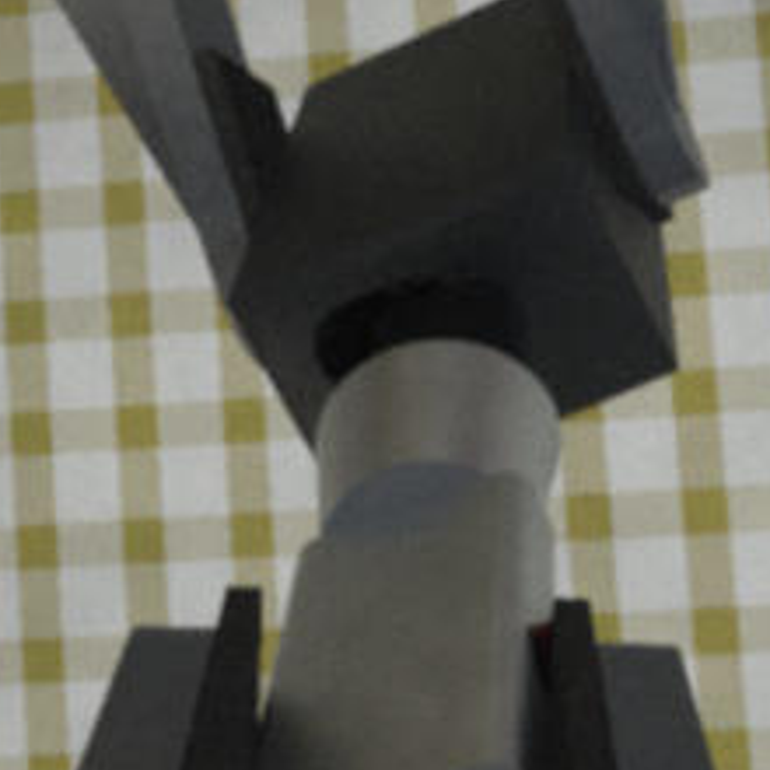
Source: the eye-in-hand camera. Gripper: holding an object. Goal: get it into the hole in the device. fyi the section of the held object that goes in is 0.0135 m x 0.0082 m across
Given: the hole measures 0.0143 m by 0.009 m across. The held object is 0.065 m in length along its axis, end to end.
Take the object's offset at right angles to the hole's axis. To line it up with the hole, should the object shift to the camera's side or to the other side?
the other side
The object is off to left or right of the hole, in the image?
Right
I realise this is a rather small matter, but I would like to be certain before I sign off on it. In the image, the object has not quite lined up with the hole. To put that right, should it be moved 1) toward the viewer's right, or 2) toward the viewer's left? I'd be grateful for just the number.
2
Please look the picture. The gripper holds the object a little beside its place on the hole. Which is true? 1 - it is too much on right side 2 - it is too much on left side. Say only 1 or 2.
1
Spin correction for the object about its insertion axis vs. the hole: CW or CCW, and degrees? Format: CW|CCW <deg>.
CCW 3
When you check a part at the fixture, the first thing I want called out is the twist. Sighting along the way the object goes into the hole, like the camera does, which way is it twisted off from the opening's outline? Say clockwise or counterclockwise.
clockwise
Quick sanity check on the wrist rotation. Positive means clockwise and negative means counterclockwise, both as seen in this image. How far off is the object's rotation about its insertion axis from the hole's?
3°
